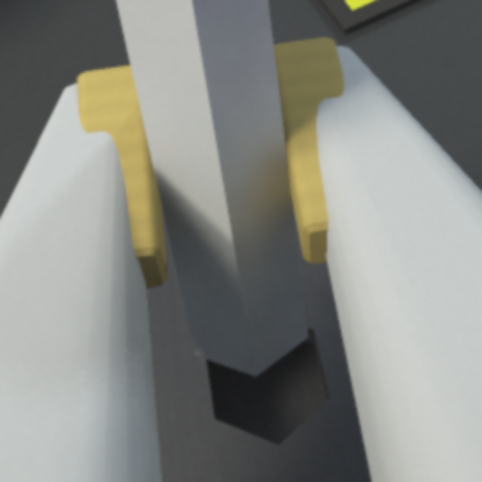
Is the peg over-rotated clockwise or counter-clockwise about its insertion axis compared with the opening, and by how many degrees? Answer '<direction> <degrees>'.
clockwise 2

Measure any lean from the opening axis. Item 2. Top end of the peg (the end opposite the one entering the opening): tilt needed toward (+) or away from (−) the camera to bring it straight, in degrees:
15°

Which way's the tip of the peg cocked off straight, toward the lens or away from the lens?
Toward

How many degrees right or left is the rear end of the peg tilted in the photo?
2° left.

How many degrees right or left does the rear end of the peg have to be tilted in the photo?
2° right.

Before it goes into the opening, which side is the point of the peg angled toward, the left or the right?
It's angled toward the right.

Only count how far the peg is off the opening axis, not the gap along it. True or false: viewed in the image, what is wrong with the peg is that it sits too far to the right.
False

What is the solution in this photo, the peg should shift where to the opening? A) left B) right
B
